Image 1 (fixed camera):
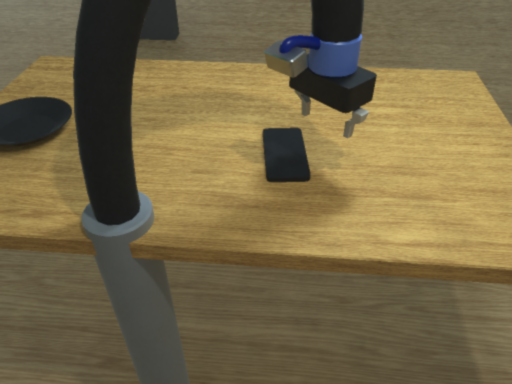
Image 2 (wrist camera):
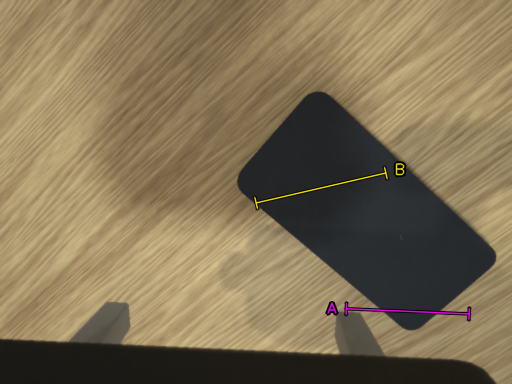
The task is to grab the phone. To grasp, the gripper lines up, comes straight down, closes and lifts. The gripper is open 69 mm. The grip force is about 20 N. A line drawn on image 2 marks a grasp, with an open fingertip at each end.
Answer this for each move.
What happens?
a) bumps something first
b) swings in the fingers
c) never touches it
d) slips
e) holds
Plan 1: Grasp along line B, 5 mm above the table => a
